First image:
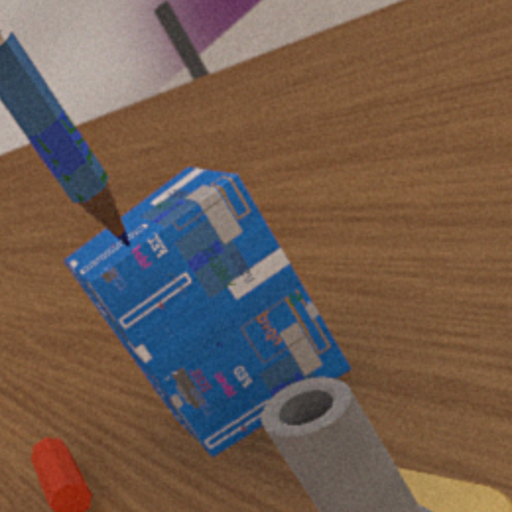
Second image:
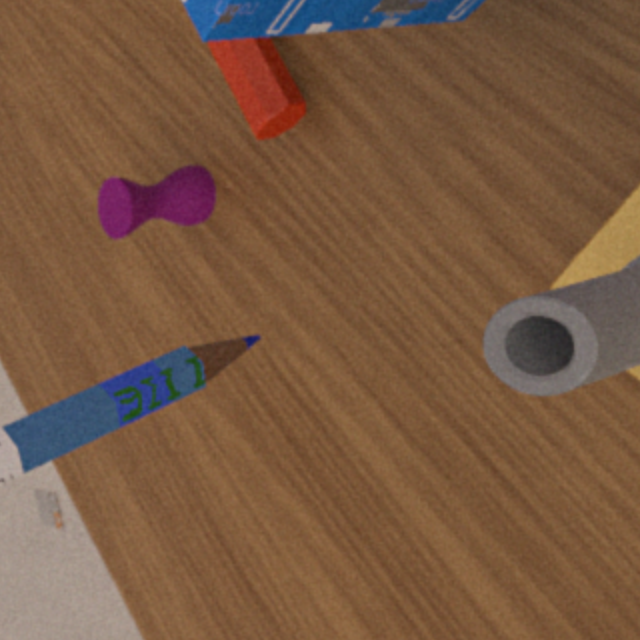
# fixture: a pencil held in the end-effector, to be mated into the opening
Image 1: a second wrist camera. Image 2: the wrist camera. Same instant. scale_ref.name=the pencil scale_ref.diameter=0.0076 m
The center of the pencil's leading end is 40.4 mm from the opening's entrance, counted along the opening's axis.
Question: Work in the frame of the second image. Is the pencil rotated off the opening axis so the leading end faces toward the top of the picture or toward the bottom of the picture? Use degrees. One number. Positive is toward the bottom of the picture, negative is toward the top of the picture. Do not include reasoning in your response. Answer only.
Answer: -8.2
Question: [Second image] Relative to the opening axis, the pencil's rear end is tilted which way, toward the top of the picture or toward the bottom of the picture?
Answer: down
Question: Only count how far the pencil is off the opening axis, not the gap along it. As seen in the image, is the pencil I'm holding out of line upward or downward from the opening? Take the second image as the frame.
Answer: upward
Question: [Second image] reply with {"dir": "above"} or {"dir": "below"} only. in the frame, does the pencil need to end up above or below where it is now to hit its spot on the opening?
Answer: {"dir": "below"}
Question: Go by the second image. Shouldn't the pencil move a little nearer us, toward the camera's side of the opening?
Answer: Yes
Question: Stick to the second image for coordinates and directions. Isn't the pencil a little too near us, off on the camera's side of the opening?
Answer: No
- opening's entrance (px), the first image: (303, 404)
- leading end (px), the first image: (129, 245)
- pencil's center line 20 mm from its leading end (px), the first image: (72, 163)
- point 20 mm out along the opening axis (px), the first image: (252, 323)
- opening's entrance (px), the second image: (534, 347)
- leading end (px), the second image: (258, 337)
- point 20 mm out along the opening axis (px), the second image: (444, 376)
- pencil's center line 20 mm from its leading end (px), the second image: (154, 385)
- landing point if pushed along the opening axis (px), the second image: (445, 288)
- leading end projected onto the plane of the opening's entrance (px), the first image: (230, 397)
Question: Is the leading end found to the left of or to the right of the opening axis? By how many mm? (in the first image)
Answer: 10.3 mm left
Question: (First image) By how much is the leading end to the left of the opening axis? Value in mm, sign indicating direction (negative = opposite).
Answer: +10.3
